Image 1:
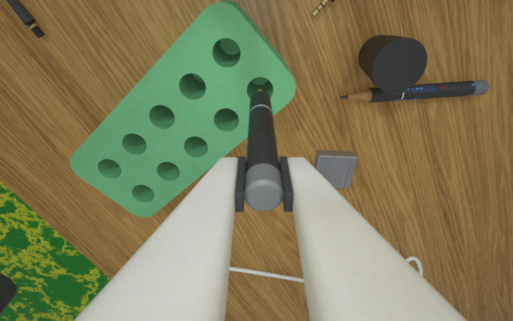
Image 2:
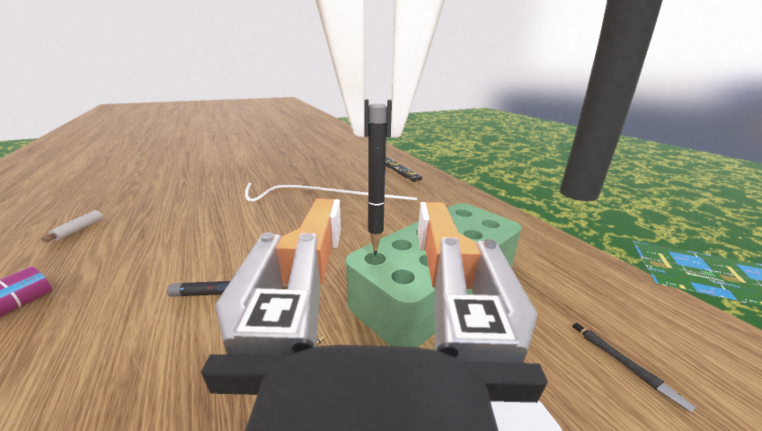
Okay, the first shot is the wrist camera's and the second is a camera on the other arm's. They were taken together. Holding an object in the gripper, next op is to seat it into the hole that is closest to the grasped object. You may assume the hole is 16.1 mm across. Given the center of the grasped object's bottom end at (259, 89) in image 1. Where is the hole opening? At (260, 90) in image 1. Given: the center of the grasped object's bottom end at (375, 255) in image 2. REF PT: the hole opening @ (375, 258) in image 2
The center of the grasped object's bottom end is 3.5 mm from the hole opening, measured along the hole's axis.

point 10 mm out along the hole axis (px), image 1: (260, 95)
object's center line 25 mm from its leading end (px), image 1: (260, 103)
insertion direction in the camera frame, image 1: [0.00, -0.50, 0.87]
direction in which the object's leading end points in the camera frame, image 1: [0.00, -0.49, 0.87]
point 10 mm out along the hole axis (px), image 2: (375, 247)
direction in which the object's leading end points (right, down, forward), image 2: [-0.02, 0.89, 0.46]
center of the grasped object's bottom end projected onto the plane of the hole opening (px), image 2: (375, 259)
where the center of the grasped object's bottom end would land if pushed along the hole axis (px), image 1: (259, 87)

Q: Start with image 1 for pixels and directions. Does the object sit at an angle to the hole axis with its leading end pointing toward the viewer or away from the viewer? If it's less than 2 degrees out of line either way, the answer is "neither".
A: neither

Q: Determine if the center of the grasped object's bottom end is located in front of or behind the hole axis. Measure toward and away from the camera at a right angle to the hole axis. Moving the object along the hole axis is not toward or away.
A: in front

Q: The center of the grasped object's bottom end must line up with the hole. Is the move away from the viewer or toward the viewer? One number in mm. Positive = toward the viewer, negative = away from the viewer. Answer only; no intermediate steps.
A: -2
